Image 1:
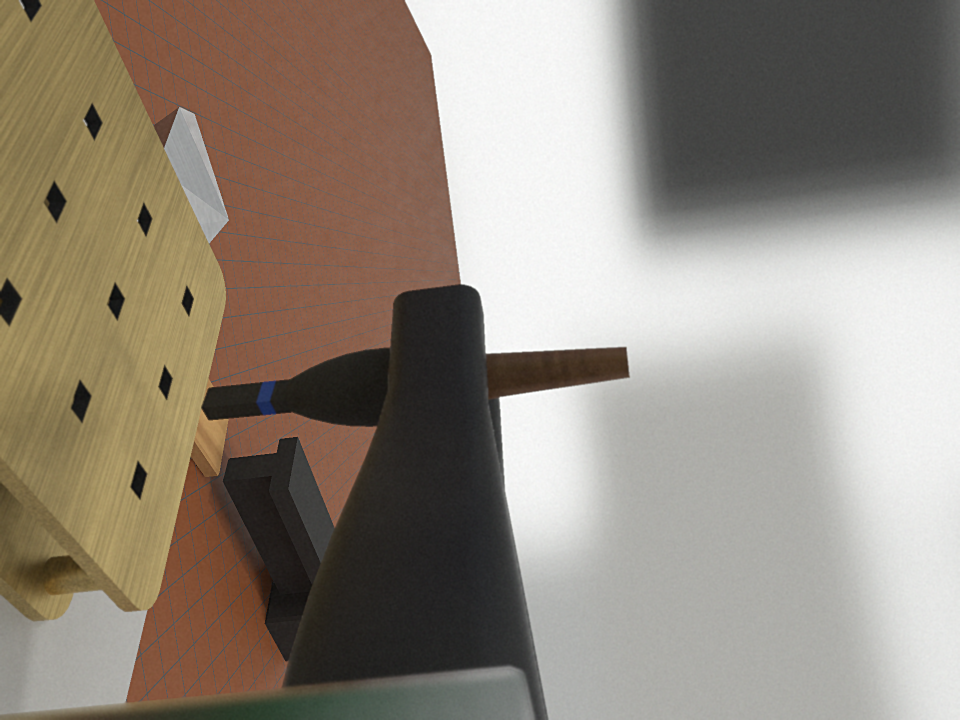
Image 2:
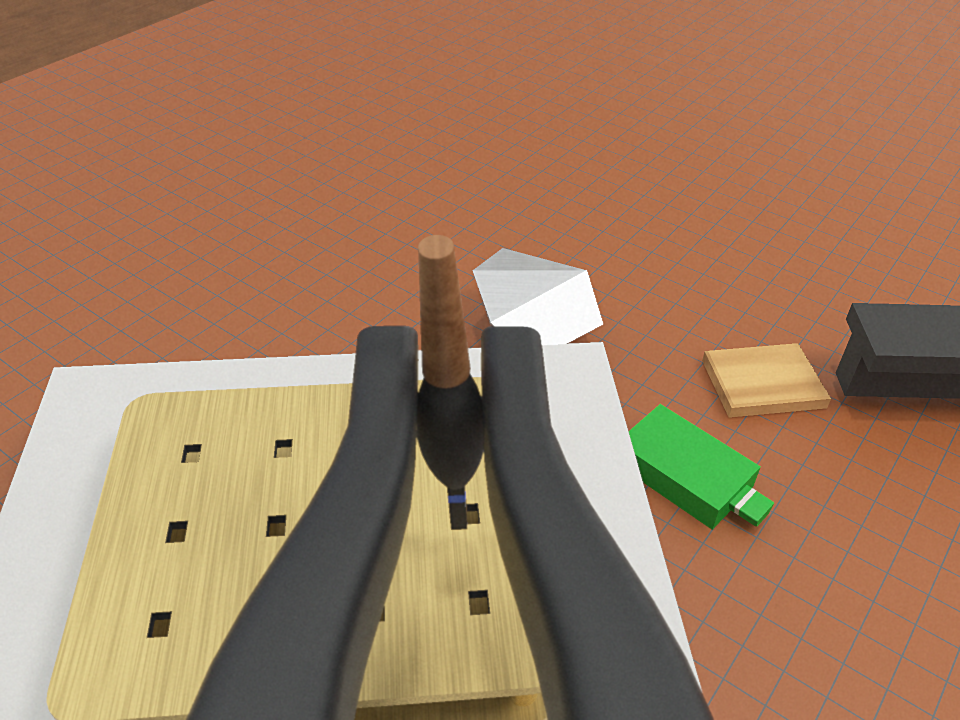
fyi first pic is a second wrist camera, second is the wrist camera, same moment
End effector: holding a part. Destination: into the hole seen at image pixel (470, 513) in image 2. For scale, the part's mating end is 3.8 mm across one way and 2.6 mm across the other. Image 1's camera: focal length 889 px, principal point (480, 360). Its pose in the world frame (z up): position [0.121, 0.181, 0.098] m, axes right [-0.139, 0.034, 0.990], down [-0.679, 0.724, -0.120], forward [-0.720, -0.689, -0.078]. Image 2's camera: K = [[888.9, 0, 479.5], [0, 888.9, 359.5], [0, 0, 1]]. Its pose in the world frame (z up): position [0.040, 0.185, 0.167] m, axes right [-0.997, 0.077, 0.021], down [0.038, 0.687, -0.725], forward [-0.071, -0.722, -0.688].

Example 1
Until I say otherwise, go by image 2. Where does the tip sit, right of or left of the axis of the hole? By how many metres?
left, 0.0018 m
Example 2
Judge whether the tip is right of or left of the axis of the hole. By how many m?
left, 0.0018 m
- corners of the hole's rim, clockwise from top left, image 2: (460, 504), (477, 503), (479, 523), (462, 524)
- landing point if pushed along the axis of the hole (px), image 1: (147, 411)
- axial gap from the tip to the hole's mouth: 0.0087 m
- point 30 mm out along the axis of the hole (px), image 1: (366, 357)
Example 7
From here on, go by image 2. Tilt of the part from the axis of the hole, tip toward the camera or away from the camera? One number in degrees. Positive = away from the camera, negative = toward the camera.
5
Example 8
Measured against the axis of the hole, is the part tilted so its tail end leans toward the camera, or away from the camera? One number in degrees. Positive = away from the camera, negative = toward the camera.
-5
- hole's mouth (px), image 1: (165, 382)
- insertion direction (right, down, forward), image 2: [-0.02, 0.73, 0.69]
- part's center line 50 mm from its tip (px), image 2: (440, 293)
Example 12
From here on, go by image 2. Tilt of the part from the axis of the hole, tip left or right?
right
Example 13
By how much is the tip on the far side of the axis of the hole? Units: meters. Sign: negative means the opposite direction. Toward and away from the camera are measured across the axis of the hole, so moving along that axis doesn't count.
-0.0077
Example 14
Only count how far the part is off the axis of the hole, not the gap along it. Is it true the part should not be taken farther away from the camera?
No
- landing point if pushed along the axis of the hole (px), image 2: (458, 551)
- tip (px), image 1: (208, 404)
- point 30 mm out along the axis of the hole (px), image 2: (472, 392)
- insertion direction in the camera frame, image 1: [-0.99, 0.12, 0.08]
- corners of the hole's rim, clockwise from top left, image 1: (164, 364), (172, 378), (166, 400), (158, 386)
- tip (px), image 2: (459, 519)
